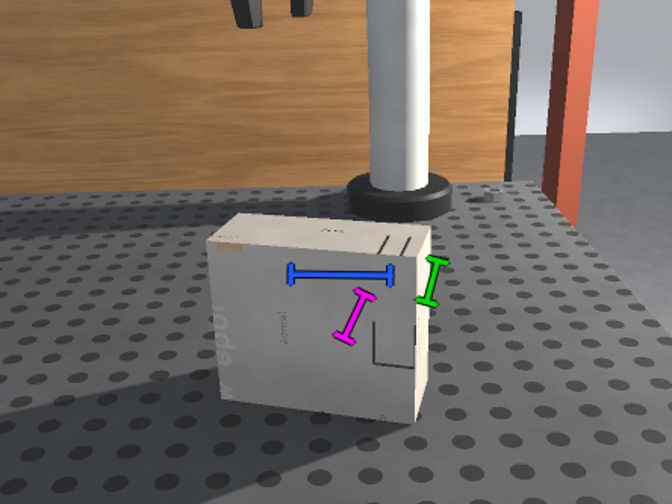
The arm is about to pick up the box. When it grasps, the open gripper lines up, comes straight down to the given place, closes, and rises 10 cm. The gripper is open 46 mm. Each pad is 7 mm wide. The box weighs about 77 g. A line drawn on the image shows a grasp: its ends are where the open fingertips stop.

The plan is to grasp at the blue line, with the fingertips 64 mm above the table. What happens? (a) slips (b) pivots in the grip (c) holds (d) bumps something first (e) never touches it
d
